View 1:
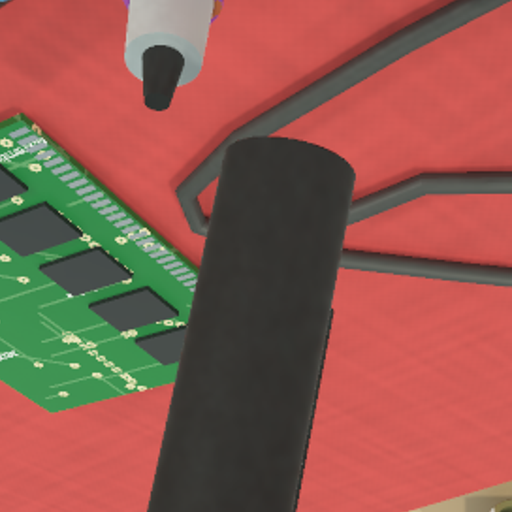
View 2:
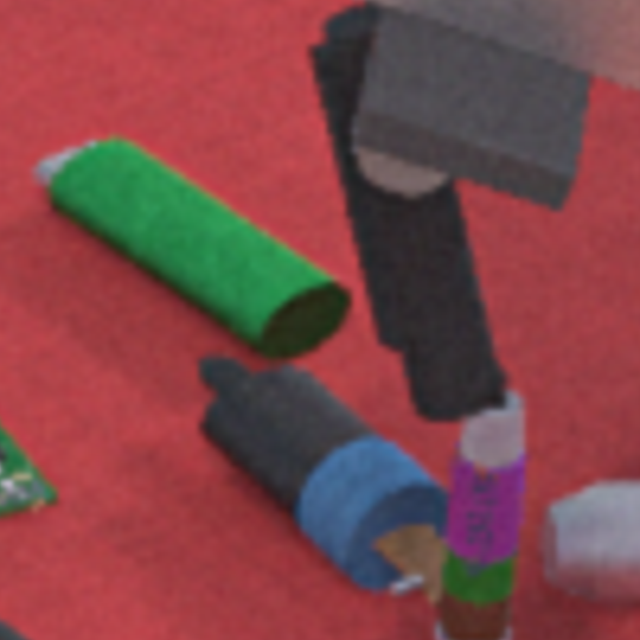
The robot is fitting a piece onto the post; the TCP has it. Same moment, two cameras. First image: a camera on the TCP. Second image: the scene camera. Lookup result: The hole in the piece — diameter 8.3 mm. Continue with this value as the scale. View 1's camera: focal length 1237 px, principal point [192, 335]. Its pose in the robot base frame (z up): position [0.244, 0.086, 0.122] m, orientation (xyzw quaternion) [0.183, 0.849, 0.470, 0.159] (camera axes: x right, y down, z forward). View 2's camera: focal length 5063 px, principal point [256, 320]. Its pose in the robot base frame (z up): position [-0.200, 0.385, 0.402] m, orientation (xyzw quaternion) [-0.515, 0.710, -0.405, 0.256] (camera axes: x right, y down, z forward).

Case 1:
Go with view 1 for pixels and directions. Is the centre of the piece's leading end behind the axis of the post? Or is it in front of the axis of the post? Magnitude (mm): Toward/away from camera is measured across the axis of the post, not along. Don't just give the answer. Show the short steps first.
View 1: leading end at [290, 163], post at [157, 102]
View 2: leading end at [459, 401], post at [497, 370]
Let g be the gap along the axis, d the offset away from view 1's camera, and s the offset to the right in view 1
s ≈ 12.3 mm
In view 1 it looks 3.5 mm out along the axis: 0.76 g + 0.65 d - 0.05 s = 3.5
In view 2 it looks -4.5 mm across the axis (right is positive): -1.0 d - 0.09 s = -4.5
Solving: g = 2.5 mm, d = 3.4 mm
Final answer: 3.4 mm behind
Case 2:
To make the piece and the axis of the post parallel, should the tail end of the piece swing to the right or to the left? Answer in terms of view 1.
right
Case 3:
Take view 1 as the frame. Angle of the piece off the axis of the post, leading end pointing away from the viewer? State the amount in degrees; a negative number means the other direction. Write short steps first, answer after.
If it were straight, the piece would be seen about 51° from end-on
It's seen about 68° from end-on
Its tail end leans 68 - 51 = 17° away from the viewer, so its leading end points toward the viewer
Final answer: -17
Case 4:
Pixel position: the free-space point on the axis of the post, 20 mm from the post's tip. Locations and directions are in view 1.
[128, 293]
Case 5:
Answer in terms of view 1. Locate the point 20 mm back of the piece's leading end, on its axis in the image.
[246, 379]
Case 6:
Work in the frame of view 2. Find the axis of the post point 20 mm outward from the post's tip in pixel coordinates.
[510, 237]
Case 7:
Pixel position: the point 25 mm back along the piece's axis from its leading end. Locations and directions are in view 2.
[417, 222]
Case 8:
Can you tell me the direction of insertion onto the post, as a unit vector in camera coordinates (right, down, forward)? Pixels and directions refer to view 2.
[-0.05, 0.84, 0.54]
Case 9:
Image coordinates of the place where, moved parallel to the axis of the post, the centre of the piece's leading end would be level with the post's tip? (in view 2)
[457, 418]
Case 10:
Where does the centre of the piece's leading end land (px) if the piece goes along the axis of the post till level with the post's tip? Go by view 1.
[291, 141]
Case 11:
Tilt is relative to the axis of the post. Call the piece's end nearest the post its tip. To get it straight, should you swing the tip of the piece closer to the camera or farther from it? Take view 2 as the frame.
farther
